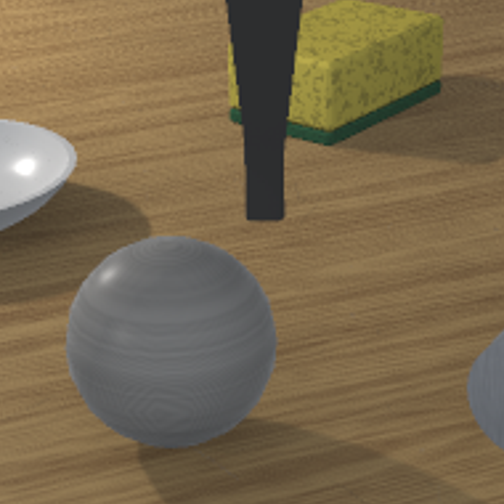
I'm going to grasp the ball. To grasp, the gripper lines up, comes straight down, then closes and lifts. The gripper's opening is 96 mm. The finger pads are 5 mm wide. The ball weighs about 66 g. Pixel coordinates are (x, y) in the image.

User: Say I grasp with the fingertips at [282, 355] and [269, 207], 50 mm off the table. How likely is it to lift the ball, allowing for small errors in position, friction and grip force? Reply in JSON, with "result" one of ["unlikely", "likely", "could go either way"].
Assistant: {"result": "unlikely"}
